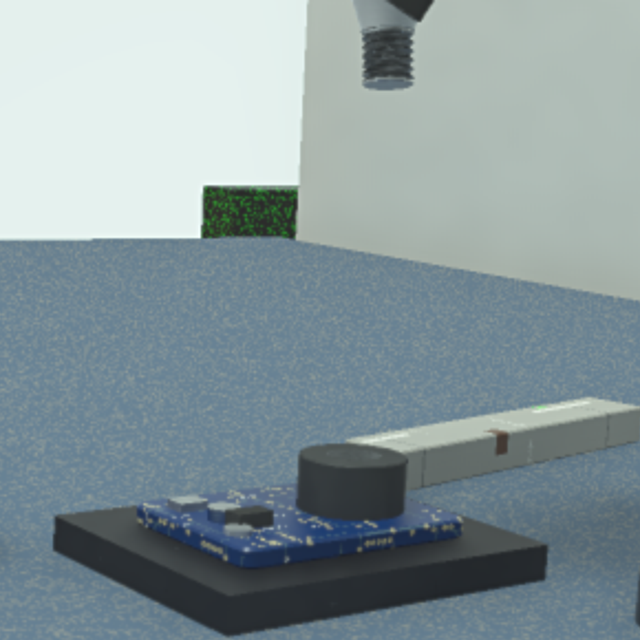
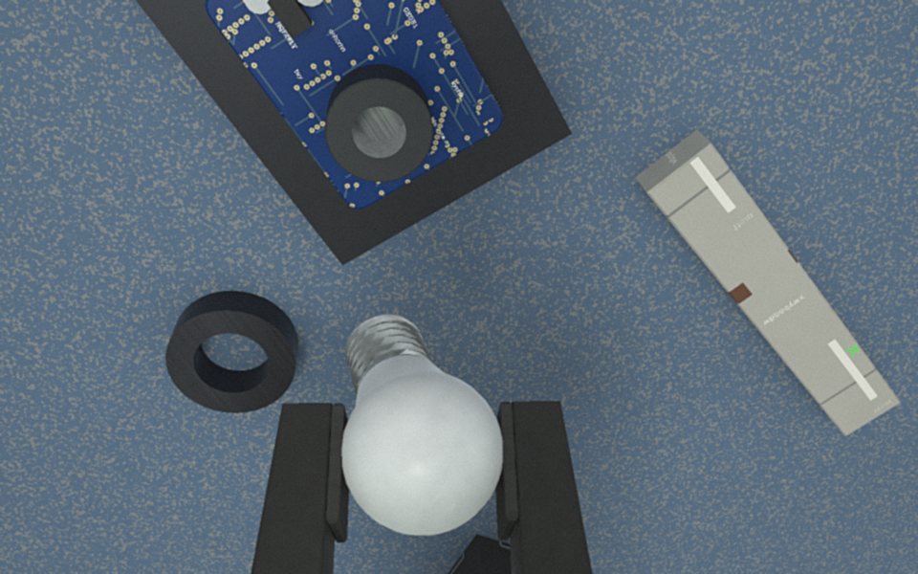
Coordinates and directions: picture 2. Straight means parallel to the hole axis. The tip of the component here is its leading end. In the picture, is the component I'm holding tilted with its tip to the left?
Yes
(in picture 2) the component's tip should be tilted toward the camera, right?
yes
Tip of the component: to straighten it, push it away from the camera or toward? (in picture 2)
Toward
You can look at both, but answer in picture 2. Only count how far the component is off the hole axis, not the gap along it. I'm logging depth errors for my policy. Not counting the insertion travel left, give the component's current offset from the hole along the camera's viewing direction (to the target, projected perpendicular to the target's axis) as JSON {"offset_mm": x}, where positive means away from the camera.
{"offset_mm": 3.0}
